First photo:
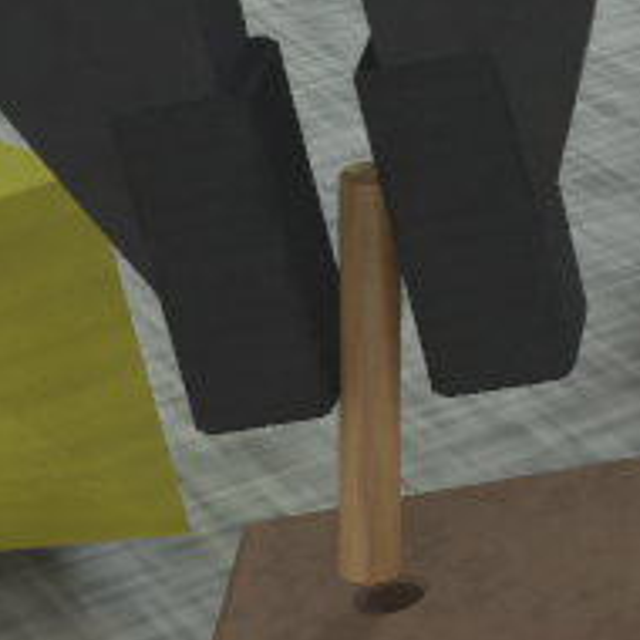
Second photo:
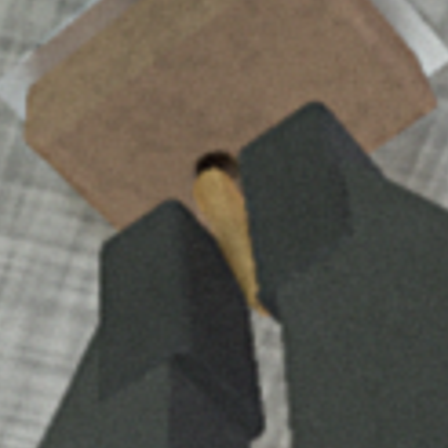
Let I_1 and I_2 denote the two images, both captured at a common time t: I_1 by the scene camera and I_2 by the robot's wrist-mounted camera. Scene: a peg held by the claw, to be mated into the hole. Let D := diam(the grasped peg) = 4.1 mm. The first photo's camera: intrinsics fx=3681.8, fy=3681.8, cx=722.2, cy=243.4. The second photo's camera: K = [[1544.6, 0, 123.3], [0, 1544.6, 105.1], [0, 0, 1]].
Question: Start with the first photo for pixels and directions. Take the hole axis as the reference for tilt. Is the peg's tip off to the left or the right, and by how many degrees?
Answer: The left, 14°
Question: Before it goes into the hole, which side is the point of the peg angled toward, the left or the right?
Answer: It's angled toward the left.
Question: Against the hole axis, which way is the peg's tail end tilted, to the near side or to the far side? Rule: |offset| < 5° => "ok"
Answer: ok
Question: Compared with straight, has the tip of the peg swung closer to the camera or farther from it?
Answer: closer
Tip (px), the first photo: (369, 577)
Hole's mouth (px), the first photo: (390, 594)
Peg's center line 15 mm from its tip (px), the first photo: (370, 369)
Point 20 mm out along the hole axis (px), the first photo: (319, 333)
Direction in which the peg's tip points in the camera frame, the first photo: [-0.03, 0.95, 0.31]
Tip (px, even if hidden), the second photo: (212, 187)
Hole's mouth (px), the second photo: (217, 172)
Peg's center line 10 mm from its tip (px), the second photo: (230, 220)
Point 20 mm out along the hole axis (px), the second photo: (234, 286)
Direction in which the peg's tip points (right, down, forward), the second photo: [-0.12, -0.26, 0.96]
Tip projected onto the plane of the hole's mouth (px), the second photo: (211, 179)
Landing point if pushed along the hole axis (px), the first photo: (375, 598)
